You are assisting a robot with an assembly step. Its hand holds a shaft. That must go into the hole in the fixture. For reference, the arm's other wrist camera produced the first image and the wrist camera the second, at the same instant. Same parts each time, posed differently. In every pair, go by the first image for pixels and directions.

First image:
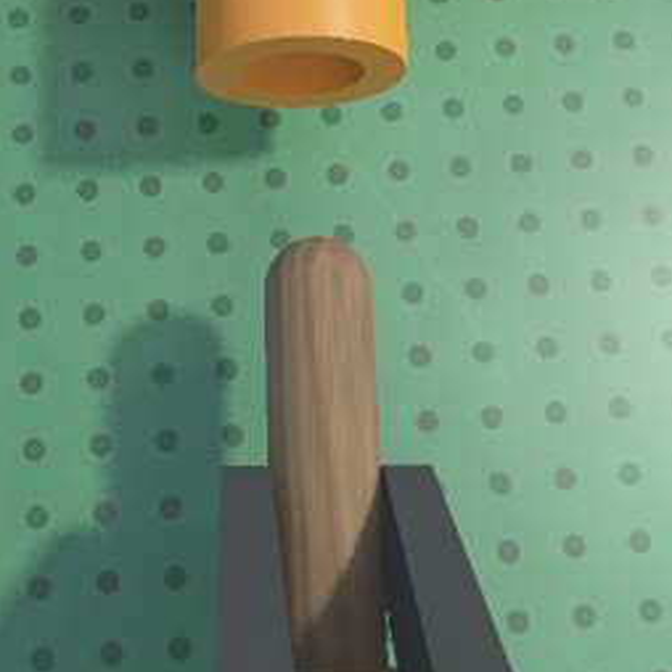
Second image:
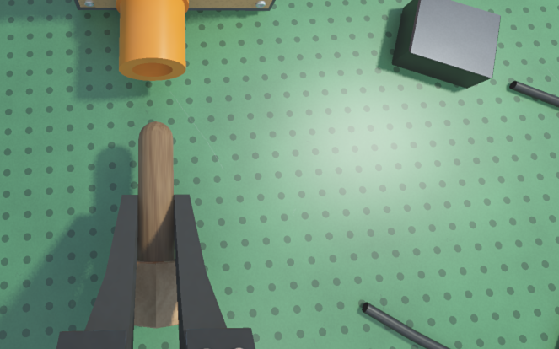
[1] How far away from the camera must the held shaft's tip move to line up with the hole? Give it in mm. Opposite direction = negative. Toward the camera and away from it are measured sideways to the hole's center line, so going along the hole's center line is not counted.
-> 0

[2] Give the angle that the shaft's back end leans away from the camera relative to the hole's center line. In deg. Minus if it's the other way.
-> 0

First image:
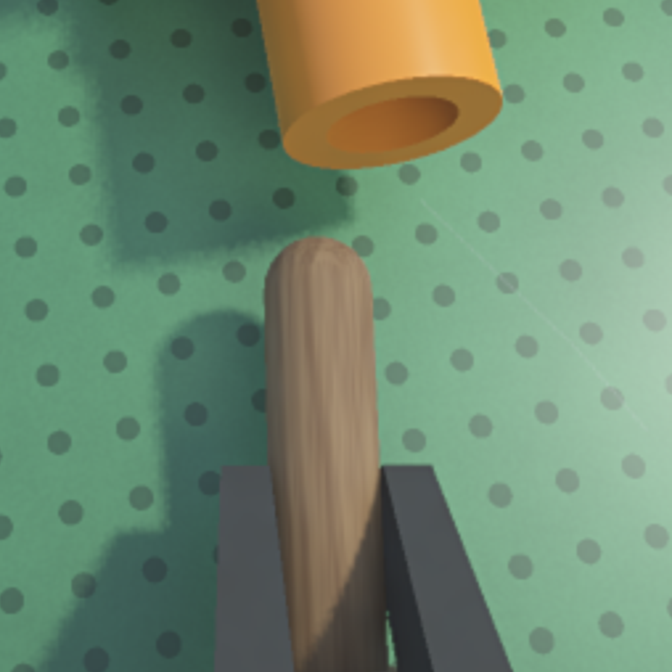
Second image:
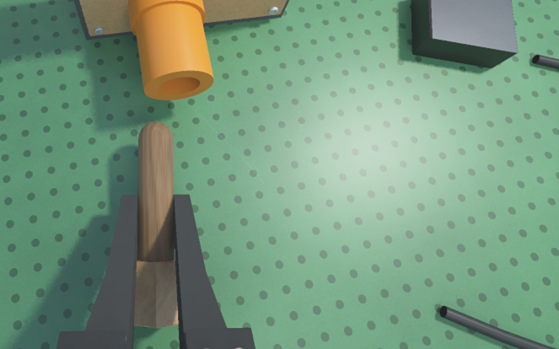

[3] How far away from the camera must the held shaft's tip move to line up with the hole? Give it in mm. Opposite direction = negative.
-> -7

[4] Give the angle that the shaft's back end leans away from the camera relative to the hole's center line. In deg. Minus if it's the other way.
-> 4

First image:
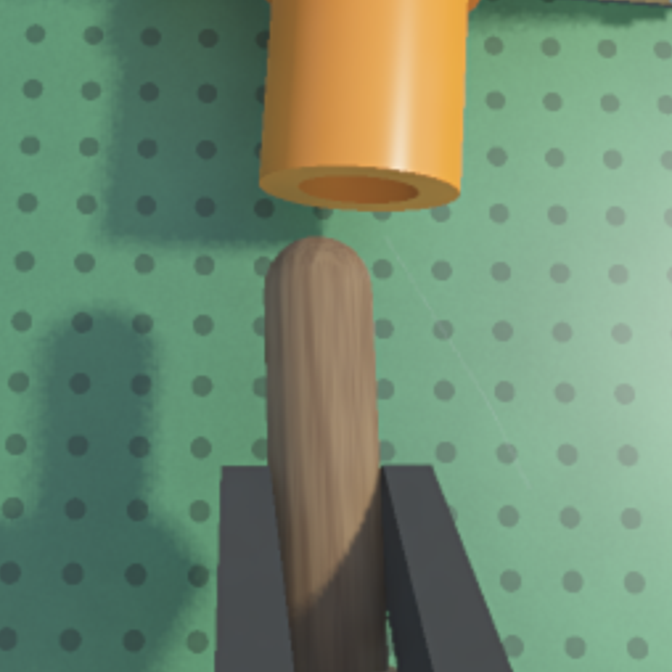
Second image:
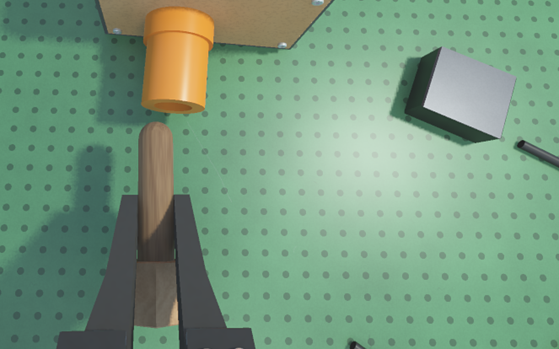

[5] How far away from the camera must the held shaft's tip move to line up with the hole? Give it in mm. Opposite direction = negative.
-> 14

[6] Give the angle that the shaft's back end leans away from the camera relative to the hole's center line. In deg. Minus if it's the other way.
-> -2
